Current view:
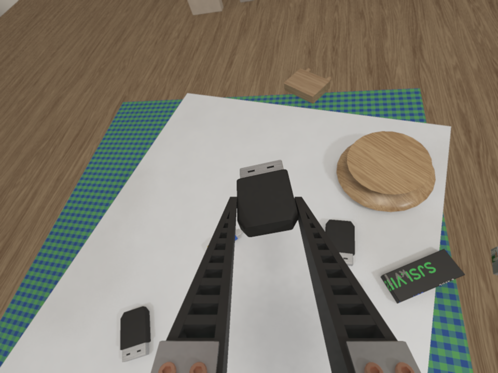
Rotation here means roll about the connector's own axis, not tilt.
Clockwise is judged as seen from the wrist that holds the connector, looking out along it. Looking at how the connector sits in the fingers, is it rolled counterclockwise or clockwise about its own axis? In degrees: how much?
counterclockwise, 14 degrees
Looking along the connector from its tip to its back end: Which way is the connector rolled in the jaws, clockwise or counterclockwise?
clockwise
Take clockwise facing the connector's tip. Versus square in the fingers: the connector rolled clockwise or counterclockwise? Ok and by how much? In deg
clockwise, 14 degrees
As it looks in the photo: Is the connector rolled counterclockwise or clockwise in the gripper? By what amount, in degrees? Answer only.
counterclockwise, 14 degrees
